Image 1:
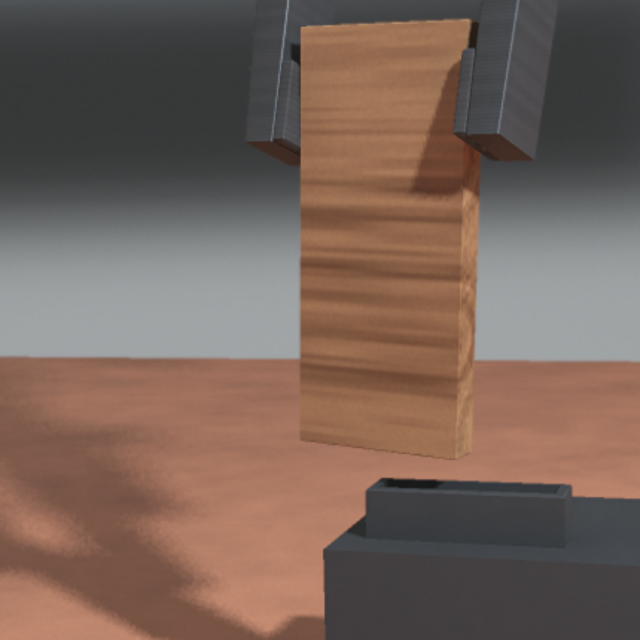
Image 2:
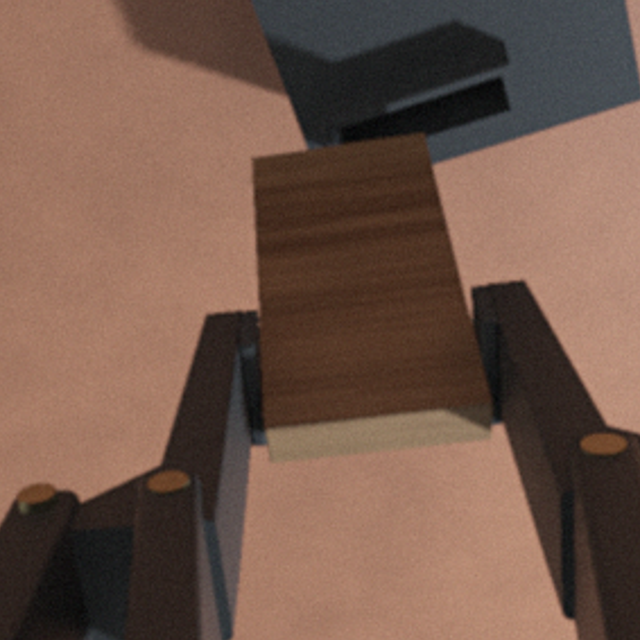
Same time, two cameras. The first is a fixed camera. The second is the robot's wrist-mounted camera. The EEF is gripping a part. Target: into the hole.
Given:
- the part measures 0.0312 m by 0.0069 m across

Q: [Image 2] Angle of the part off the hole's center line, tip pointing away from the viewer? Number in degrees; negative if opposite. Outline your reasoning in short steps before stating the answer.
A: Tip at [338, 161]
50 mm back along its center line: [363, 331]
If it were straight, that would be at [345, 323]
The difference has a component of 9.5 px away from the viewer
At about 5.26 px/mm, that's 9.5 / 5.26 = 1.8 mm
Its rear end leans asin(1.8 / 50) = 2° that way, so its tip points toward the viewer
So: -2

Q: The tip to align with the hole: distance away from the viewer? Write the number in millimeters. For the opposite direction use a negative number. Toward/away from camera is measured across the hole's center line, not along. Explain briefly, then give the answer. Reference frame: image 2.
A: Image 2: tip at [338, 161], hole at [420, 120]
Image 1: tip at [384, 446], hole at [468, 486]
Let g be the gap along the axis, d the offset away from image 2's camera, and s the offset to the right in image 2
s ≈ -15.4 mm
In image 2 it looks 4.3 mm out along the axis: 0.47 g + 0.88 d + 0.06 s = 4.3
In image 1 it looks 7.2 mm out along the axis: 0.98 g - 0.18 d - 0.07 s = 7.2
Solving: g = 6.7 mm, d = 2.4 mm
So: -2.4

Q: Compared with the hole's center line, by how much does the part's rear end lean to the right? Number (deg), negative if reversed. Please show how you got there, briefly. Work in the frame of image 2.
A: Tip at [338, 161]
50 mm back along its center line: [363, 331]
If it were straight, that would be at [345, 323]
The difference has a component of 16.7 px to the right
At about 6.6 px/mm, that's 16.7 / 6.6 = 2.5 mm
Its rear end leans asin(2.5 / 50) = 3° that way, so its tip points to the left
So: 3

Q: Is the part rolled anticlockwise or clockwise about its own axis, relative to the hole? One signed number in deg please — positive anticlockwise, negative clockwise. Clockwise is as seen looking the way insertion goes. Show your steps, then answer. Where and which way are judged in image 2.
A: Across its tip, its midline runs from [253, 173] to [424, 149]
Matched to the hole, that would run from [258, 189] to [422, 132]
So it's rolled about 13° clockwise
So: -13
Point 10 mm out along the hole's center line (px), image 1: [468, 430]
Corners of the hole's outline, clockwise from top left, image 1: [377, 487], [387, 479], [561, 485], [555, 493]
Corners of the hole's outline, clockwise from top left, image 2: [331, 130], [502, 74], [511, 110], [343, 163]
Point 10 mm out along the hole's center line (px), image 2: [424, 147]
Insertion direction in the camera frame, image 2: [0.08, -0.66, 0.75]
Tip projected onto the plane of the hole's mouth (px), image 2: [337, 143]
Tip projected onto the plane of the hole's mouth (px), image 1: [384, 482]

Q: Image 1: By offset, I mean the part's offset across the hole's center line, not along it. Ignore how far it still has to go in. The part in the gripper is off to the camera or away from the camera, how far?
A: Away from the camera, 4.1 mm.

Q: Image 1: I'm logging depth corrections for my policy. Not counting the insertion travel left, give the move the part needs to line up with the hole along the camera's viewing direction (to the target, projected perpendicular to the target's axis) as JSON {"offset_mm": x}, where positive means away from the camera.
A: {"offset_mm": -4.1}
